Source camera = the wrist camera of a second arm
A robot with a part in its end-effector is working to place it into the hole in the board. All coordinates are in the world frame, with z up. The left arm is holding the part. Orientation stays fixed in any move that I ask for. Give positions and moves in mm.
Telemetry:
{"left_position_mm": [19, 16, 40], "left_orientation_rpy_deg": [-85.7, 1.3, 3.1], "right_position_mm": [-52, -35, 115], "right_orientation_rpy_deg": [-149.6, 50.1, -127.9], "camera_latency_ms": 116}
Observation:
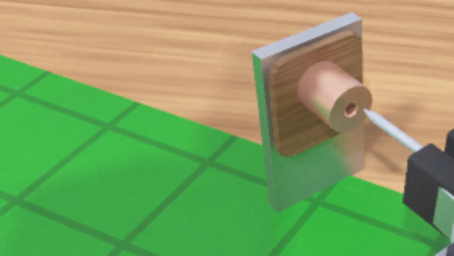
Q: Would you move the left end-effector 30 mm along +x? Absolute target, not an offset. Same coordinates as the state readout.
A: [49, 16, 40]
